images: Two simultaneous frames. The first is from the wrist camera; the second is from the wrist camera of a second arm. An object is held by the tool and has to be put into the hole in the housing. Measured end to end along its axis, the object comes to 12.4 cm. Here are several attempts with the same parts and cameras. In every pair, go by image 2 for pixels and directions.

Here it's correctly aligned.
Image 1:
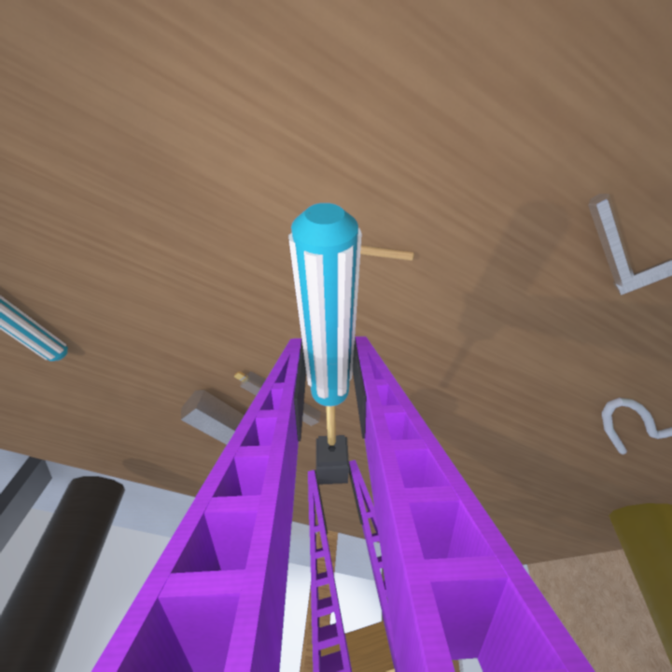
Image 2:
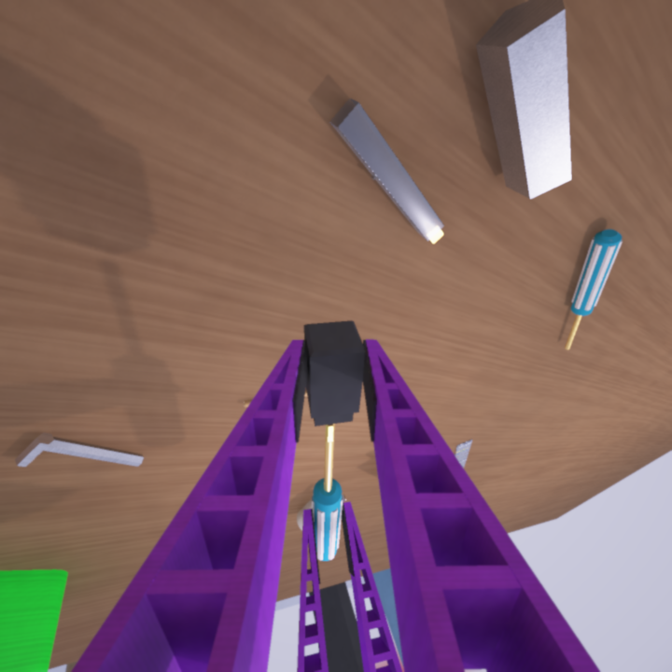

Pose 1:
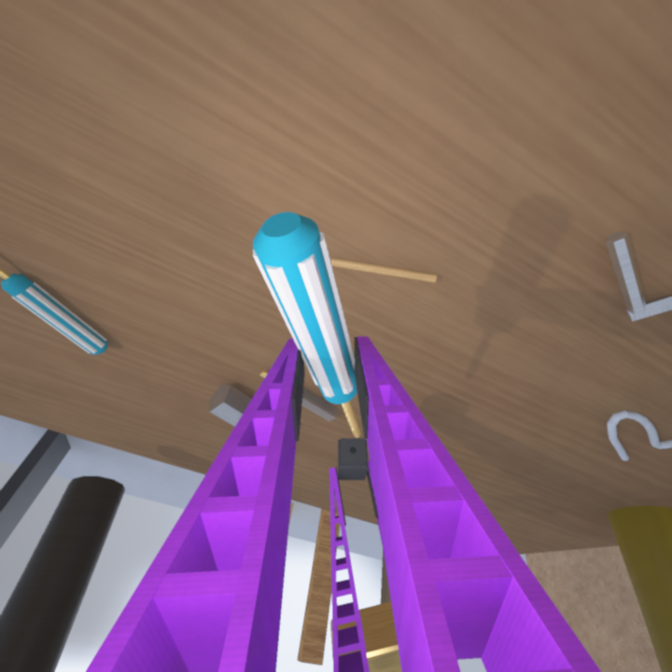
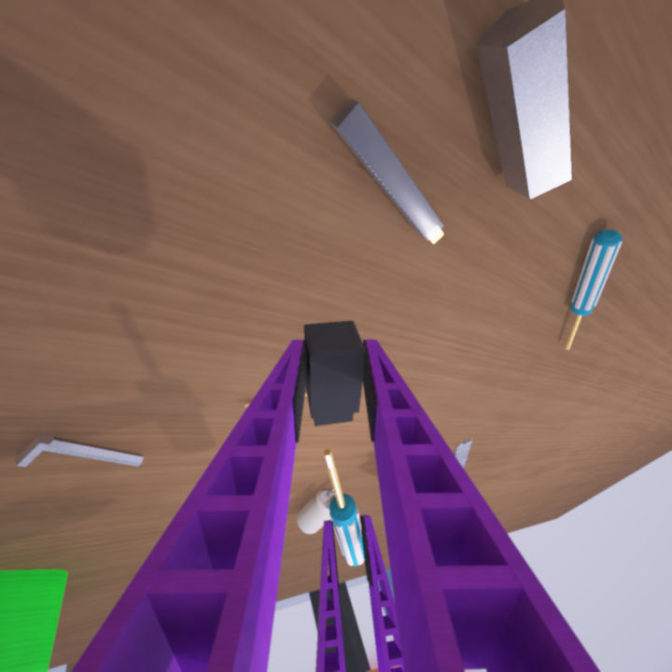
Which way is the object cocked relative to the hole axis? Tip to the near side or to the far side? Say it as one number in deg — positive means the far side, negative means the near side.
-2

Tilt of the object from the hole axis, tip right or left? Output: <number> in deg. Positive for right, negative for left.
-10

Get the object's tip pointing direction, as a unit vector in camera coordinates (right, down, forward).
[-0.13, -0.77, -0.62]
